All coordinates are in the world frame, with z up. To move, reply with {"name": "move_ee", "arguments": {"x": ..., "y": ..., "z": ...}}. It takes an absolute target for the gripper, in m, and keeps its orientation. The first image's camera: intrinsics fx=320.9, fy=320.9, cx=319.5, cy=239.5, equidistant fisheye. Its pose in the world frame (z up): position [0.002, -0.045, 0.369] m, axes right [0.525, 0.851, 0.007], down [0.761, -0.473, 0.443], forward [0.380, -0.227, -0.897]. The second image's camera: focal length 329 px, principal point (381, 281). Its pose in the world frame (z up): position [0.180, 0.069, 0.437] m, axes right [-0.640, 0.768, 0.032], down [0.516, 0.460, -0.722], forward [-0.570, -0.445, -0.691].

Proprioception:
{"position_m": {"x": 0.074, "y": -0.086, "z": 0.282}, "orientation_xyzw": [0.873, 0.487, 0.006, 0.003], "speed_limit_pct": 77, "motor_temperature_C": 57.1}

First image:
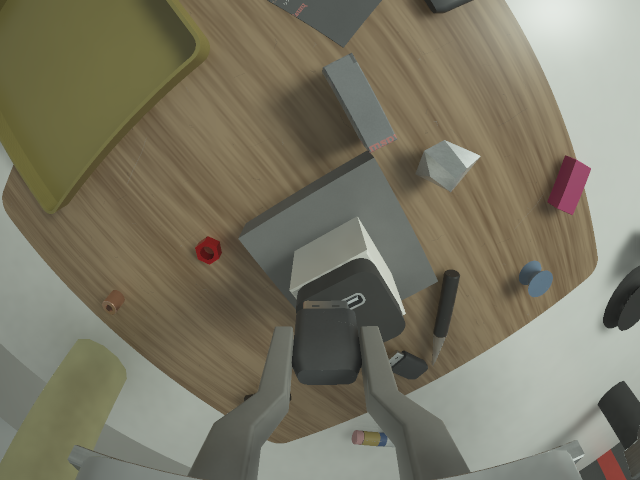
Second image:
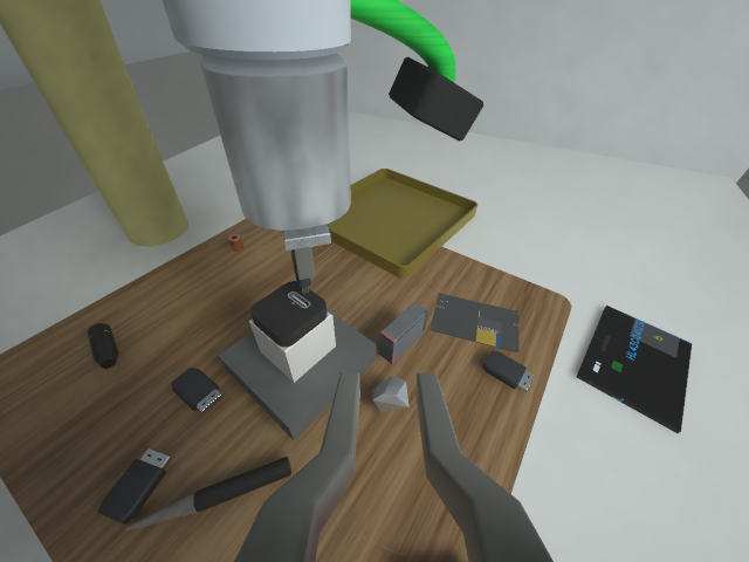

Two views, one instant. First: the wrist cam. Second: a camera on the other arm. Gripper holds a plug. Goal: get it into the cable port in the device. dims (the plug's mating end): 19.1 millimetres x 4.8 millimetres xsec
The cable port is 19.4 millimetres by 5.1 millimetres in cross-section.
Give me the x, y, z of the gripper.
{"x": 0.074, "y": -0.086, "z": 0.282}
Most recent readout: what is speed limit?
77%
